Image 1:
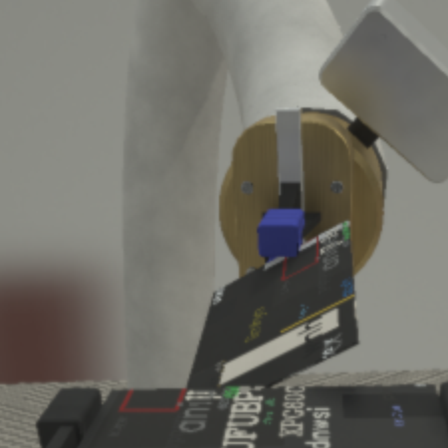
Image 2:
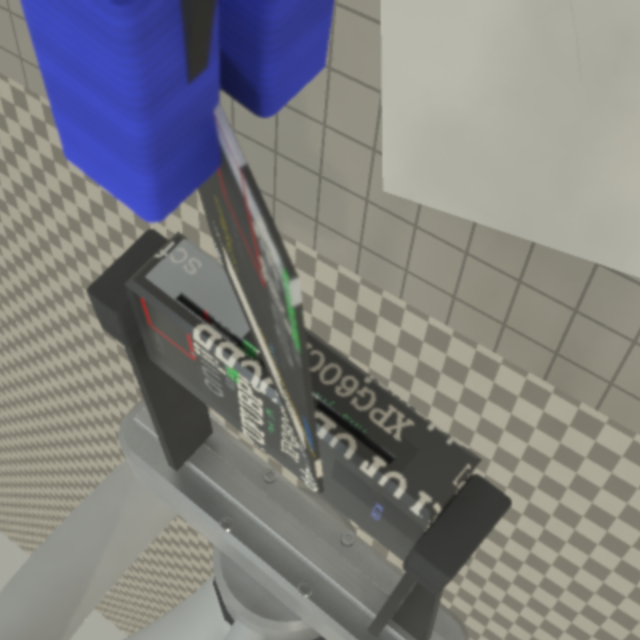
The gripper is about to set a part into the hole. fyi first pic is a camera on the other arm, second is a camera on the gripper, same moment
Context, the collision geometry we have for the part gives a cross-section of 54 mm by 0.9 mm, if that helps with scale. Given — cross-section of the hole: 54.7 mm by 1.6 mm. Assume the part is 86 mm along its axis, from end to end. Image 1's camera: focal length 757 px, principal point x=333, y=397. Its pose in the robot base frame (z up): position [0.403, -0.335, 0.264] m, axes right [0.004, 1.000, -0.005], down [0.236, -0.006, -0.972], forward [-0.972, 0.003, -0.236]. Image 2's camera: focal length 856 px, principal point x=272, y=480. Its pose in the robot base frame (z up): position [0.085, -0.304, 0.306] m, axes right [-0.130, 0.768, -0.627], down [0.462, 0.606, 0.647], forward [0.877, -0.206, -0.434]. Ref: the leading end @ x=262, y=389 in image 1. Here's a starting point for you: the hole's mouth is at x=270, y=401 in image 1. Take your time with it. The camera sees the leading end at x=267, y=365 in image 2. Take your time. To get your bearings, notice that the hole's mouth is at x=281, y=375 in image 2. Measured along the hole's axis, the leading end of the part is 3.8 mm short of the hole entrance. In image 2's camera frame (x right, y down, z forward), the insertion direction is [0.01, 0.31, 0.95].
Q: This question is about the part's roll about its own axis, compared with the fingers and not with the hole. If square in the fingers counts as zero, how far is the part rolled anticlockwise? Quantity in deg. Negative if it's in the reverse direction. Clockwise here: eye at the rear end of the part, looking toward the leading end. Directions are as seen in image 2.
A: -28
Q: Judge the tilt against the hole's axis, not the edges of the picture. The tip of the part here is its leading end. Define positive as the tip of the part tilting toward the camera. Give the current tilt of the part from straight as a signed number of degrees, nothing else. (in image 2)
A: -5
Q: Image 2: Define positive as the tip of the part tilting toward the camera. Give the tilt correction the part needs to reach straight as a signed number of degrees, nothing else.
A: 5
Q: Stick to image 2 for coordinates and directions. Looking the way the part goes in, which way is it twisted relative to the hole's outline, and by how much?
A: Clockwise, 28°
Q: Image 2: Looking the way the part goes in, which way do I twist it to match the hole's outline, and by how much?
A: Counterclockwise, 28°
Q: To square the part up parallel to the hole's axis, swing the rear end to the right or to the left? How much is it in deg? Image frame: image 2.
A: 4° right
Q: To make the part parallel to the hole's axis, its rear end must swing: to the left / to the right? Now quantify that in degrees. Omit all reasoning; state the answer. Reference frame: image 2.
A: 4° right
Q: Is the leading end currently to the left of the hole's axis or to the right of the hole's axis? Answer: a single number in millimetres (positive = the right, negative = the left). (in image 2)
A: -3
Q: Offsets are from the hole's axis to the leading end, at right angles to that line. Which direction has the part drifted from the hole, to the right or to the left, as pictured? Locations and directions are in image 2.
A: It has drifted to the left.
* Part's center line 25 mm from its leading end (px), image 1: x=269, y=341
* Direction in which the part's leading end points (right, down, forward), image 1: [0.01, 0.54, -0.84]
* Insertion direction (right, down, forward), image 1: [0.01, 0.45, -0.90]
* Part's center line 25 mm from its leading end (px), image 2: x=254, y=310
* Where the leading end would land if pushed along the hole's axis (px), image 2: x=268, y=374
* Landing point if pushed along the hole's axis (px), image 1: x=261, y=396
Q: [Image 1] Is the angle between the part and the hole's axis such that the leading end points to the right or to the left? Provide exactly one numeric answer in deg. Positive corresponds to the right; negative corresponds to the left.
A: 1
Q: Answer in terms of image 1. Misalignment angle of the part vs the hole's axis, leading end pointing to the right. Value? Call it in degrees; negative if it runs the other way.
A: 1
